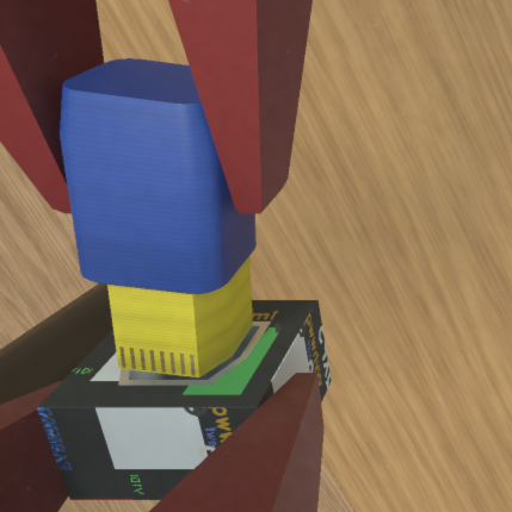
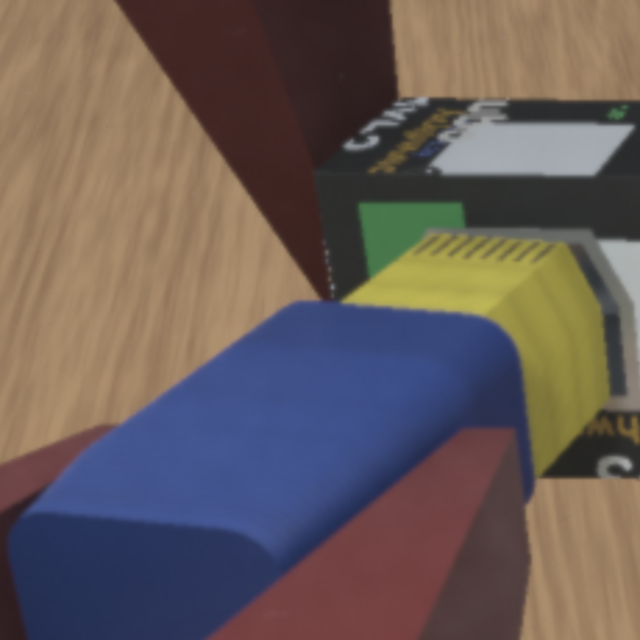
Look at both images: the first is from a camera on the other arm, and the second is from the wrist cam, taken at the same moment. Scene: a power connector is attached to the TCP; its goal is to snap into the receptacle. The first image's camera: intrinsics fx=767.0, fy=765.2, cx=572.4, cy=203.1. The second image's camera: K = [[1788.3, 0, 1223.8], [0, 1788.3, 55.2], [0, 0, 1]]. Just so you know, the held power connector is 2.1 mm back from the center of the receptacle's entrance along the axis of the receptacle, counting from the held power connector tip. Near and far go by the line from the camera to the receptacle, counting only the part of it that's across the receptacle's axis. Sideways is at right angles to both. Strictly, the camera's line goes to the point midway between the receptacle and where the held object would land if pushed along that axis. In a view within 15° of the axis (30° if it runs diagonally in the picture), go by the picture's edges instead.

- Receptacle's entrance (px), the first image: (190, 351)
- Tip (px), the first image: (181, 346)
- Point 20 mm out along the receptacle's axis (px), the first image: (160, 230)
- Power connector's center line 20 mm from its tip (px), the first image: (170, 223)
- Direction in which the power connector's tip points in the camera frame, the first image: [-0.14, 0.90, 0.42]
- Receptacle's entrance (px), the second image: (520, 320)
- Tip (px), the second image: (509, 314)
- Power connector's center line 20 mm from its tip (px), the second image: (360, 448)
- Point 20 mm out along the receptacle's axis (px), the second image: (415, 456)
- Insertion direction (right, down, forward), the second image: [-0.01, -0.33, 0.95]
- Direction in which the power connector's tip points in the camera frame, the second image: [0.12, -0.31, 0.94]
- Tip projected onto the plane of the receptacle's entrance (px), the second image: (519, 302)
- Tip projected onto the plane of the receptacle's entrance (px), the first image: (184, 358)
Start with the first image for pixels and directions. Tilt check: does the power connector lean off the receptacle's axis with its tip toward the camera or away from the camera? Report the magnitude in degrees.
4.4° away
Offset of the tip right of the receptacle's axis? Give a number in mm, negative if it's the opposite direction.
-0.9
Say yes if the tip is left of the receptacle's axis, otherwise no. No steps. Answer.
Yes
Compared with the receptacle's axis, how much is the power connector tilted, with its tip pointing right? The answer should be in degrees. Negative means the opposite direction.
-6.6
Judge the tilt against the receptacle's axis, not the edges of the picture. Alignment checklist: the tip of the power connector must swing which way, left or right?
right
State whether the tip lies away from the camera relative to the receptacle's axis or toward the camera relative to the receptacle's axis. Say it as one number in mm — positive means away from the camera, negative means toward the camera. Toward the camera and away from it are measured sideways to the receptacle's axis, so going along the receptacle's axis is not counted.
-1.3
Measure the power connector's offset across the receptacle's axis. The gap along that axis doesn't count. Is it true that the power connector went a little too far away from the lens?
No
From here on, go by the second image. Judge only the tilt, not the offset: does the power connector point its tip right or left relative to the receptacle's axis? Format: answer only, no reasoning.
Right
